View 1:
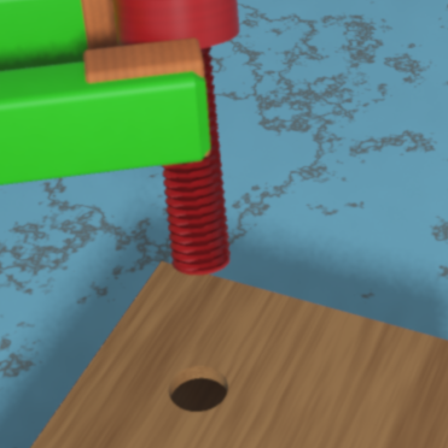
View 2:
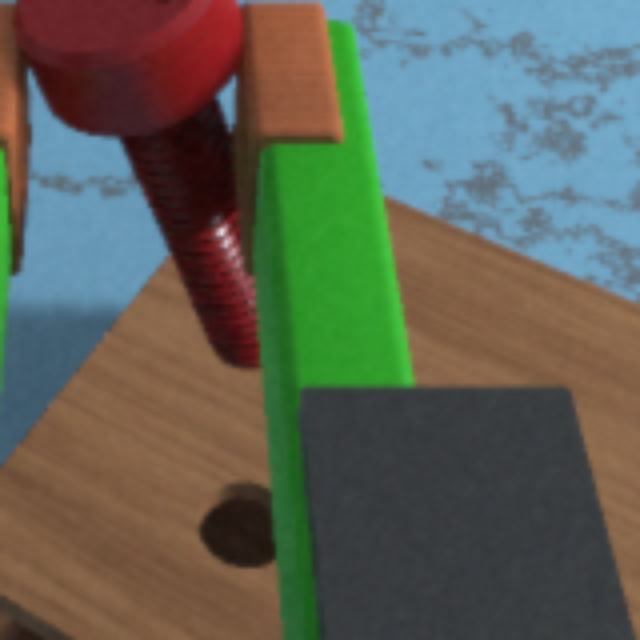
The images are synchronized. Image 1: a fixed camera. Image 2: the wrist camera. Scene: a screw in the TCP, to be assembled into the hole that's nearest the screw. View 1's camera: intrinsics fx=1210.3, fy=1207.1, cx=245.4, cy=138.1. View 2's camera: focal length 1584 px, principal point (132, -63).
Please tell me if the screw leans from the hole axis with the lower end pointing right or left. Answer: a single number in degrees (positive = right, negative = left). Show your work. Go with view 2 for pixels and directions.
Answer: Lower end at (256, 332)
50 mm back along its center line: (135, 37)
If it were straight, that would be at (279, 22)
The difference has a component of 142.5 px left
At about 9.58 px/mm, that's 142.5 / 9.58 = 14.9 mm
Its top leans asin(14.9 / 50) = 17° that way, so its lower end points right
Answer: 17
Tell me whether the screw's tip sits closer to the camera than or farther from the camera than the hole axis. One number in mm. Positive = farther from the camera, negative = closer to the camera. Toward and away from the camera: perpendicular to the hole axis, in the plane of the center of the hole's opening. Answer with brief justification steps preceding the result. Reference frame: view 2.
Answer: View 2: lower end at (256, 332), hole at (245, 524)
View 1: lower end at (201, 262), hole at (198, 388)
Let g be the gap along the axis, d the offset away from view 2's camera, and s the offset to the right in view 2
s ≈ -0.5 mm
In view 2 it looks 22.2 mm out along the axis: 0.54 g + 0.84 d = 22.2
In view 1 it looks 24.3 mm out along the axis: 0.66 g - 0.06 d - 0.75 s = 24.3
Solving: g = 36.5 mm, d = 3.0 mm
Answer: 3.0
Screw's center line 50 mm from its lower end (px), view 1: (177, 19)
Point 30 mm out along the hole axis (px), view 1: (188, 289)
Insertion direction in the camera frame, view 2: [0.00, 0.79, 0.61]
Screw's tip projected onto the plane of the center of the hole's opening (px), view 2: (243, 504)
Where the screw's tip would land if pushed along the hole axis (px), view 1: (212, 386)
